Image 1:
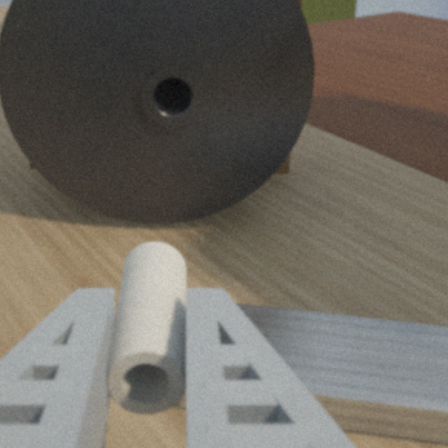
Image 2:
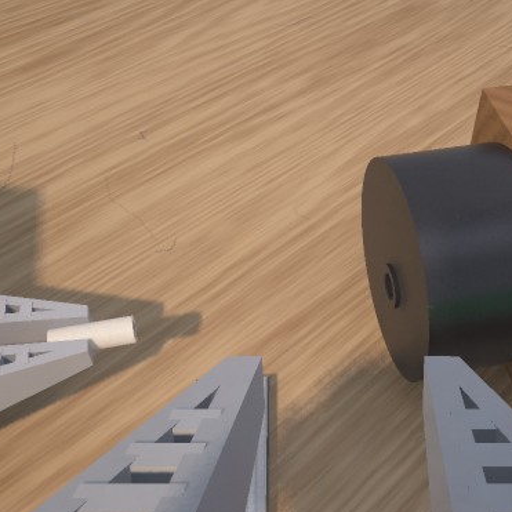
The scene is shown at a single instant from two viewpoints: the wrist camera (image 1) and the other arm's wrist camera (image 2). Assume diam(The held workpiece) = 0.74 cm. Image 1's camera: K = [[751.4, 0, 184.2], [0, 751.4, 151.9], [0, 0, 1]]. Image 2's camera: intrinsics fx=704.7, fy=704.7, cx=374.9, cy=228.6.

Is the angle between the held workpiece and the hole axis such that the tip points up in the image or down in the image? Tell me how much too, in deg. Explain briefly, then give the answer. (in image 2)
Tip at (134, 329)
10 mm back along its center line: (95, 335)
If it were straight, that would be at (95, 335)
The difference has a component of 0.0 px down in the image
At about 3.77 px/mm, that's 0.0 / 3.77 = 0.0 mm
Its rear end leans asin(0.0 / 10) = 0° that way
Answer: 0°
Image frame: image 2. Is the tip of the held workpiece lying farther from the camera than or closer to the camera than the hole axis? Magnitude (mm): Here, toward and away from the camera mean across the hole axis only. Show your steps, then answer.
Image 2: tip at (134, 329), hole at (388, 286)
Image 1: tip at (154, 269), hole at (172, 97)
Let g be the gap along the axis, d the offset away from image 2's camera, and s the offset downward in image 2
s ≈ -0.5 mm
In image 2 it looks 69.4 mm out along the axis: 0.97 g + 0.24 d = 69.4
In image 1 it looks 20.5 mm out along the axis: 0.28 g + 0.79 d + 0.55 s = 20.5
Solving: g = 71.3 mm, d = 1.0 mm
Answer: farther, 1.0 mm
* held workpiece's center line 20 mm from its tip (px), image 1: (146, 375)
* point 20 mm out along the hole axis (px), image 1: (171, 127)
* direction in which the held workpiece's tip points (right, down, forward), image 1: [0.00, -0.35, 0.94]
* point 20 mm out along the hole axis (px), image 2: (321, 298)
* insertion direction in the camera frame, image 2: [0.96, -0.15, 0.23]
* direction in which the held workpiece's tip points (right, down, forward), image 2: [0.96, -0.15, 0.23]
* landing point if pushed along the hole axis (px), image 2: (387, 284)
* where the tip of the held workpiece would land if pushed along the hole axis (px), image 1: (167, 99)
